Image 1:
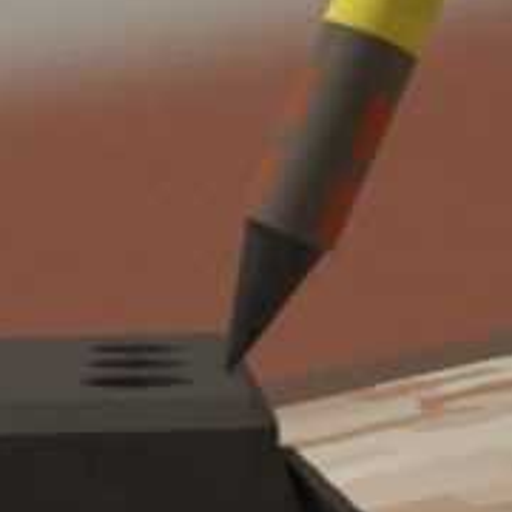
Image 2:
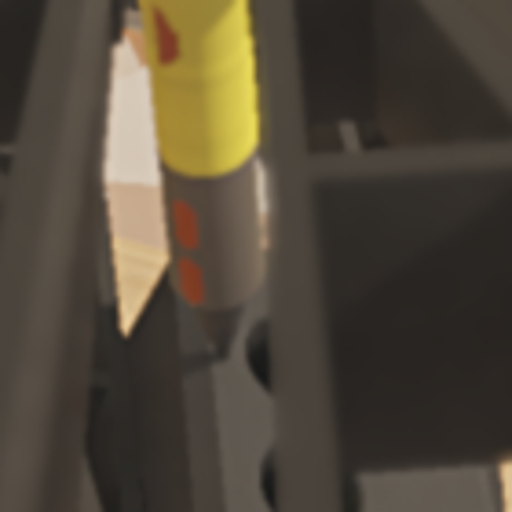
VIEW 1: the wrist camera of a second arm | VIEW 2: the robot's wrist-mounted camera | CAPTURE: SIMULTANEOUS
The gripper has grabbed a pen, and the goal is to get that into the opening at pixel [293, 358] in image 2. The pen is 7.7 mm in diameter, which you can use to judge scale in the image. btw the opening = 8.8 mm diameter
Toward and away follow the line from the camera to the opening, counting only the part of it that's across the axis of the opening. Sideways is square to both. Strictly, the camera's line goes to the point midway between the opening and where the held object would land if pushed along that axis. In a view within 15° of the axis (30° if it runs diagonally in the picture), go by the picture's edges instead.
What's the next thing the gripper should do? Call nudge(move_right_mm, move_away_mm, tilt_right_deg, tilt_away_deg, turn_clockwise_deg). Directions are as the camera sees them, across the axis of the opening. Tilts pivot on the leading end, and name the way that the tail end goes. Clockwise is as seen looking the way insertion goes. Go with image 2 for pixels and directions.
nudge(4.9, 4.5, 21, 13, 0)
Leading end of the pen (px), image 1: [227, 371]
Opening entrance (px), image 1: [141, 379]
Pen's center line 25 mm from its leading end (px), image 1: [358, 68]
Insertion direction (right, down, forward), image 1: [0.02, 1.00, 0.06]
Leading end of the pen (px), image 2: [224, 357]
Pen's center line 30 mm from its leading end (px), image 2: [203, 110]
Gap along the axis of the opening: 0.3 mm
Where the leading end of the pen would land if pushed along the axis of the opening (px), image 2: [223, 359]
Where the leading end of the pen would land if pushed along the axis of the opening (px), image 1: [227, 375]

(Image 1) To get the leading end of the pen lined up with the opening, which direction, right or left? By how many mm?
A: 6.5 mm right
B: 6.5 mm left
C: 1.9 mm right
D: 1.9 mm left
B

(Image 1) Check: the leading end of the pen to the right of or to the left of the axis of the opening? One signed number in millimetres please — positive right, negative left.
6.5
